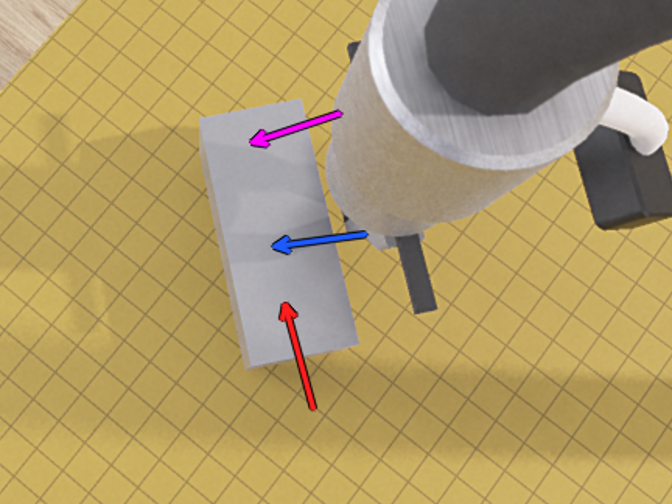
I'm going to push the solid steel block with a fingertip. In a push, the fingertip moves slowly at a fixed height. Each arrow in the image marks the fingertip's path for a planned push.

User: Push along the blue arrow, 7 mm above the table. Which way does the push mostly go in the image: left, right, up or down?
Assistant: left

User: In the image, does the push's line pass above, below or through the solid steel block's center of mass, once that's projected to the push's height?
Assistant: Through it

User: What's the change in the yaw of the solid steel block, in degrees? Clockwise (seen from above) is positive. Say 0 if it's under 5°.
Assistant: 0
